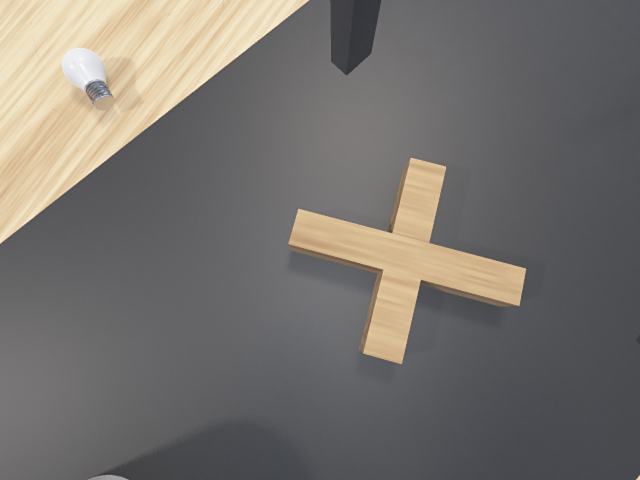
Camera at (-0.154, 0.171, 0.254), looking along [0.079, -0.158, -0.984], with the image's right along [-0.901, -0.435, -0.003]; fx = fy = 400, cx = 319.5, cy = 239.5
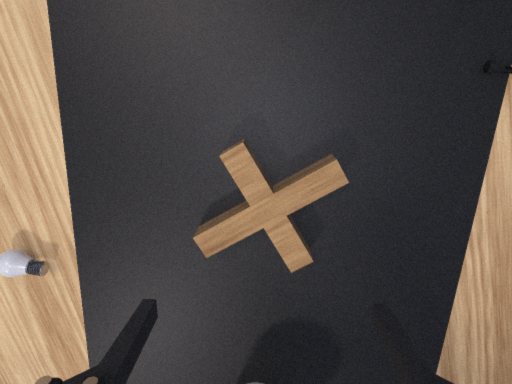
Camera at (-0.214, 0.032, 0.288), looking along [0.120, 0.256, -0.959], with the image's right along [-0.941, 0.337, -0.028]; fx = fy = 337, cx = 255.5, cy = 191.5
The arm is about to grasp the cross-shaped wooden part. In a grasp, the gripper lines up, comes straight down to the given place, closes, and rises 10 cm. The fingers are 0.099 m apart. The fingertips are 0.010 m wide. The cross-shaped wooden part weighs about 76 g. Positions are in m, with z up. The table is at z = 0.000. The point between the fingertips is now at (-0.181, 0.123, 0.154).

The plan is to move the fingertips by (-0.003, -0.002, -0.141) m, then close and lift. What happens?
It's held firmly, and lifts cleanly.

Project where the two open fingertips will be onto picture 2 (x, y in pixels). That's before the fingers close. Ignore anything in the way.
(209, 205) and (325, 206)

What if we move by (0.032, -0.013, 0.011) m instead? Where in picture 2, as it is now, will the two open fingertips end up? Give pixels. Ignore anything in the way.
(71, 319) and (299, 324)

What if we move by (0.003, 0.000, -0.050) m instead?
(178, 259) and (342, 261)
